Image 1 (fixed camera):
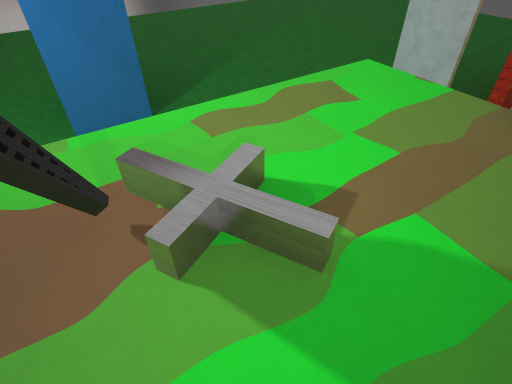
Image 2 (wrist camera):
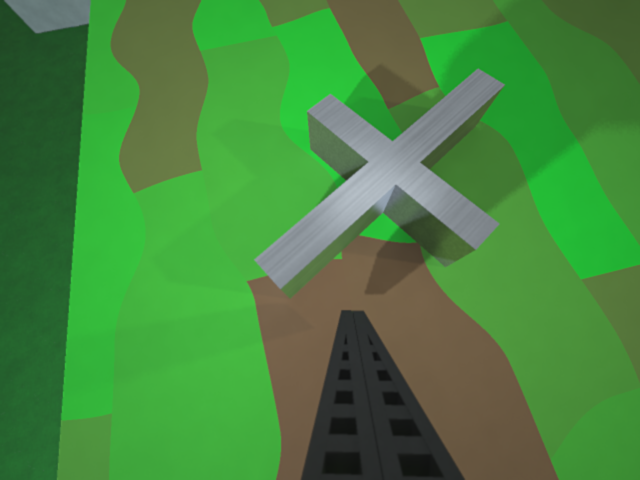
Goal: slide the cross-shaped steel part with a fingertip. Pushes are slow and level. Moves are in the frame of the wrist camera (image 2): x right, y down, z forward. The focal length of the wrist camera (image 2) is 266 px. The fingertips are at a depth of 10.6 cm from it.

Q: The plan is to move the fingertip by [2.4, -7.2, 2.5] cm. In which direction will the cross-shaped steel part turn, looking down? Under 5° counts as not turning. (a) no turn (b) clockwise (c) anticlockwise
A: a
